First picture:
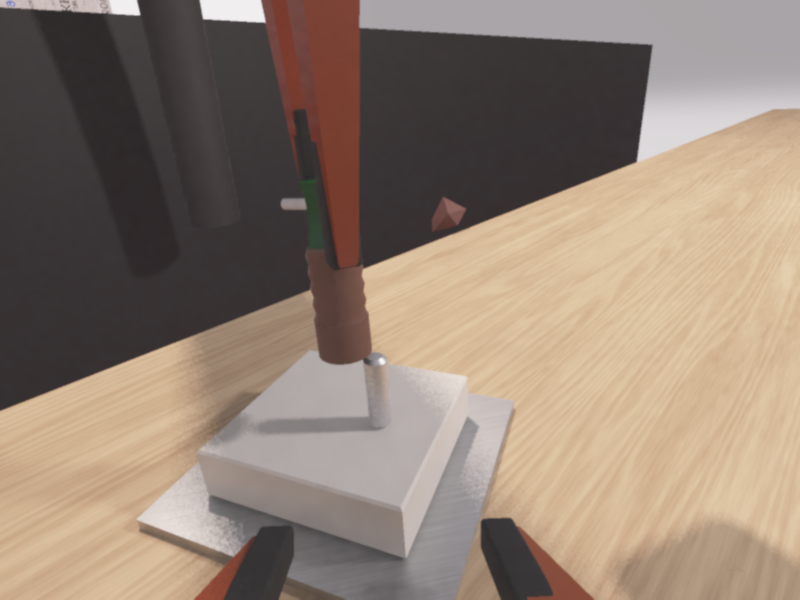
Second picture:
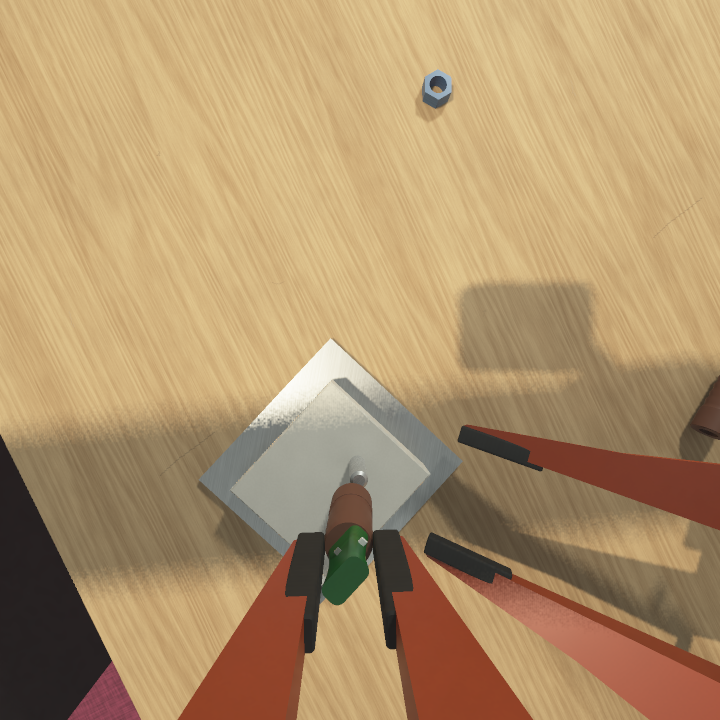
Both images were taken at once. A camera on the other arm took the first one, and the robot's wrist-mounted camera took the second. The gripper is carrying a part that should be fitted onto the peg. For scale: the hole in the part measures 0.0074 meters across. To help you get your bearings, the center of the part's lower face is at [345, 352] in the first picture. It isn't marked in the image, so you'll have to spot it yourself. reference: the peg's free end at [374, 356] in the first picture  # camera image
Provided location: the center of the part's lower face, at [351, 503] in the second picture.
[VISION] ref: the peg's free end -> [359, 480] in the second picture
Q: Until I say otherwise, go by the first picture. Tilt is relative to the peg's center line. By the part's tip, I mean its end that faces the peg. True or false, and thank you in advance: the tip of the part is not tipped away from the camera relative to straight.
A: True

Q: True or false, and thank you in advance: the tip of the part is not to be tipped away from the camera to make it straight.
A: False
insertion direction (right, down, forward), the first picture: [0.06, 0.92, 0.39]
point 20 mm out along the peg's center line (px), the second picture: [361, 502]
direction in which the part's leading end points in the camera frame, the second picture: [0.01, 0.01, 1.00]
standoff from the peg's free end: 2 mm
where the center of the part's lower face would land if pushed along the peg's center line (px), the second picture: [351, 501]
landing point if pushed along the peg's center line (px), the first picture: [346, 357]
